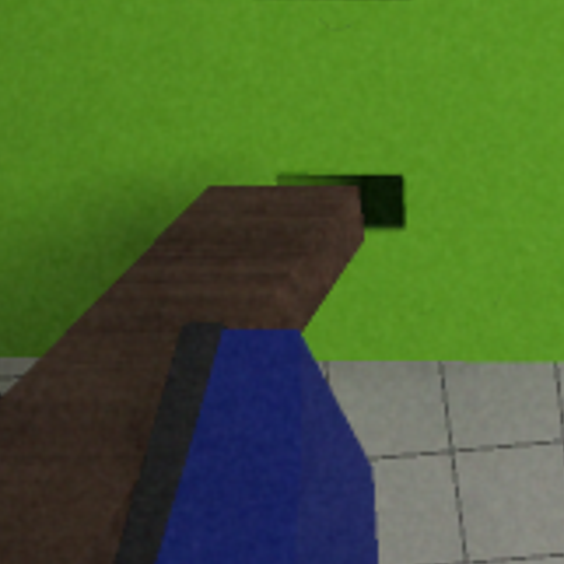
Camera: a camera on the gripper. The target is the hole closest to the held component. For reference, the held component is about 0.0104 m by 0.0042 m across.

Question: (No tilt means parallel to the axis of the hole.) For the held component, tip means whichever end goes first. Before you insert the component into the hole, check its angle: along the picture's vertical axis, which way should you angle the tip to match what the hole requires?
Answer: Down
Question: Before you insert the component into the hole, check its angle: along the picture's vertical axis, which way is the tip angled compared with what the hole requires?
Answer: Up
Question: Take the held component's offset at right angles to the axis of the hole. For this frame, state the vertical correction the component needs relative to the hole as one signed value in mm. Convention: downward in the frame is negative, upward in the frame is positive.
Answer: +1.0 mm
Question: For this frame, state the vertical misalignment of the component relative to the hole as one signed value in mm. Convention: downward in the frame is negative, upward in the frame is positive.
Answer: -1.0 mm
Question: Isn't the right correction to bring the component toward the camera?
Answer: No
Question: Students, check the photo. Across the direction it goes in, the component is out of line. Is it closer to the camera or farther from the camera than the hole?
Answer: Closer
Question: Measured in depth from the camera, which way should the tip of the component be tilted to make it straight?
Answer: Toward the camera
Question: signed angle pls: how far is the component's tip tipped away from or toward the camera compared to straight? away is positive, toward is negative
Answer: +5°
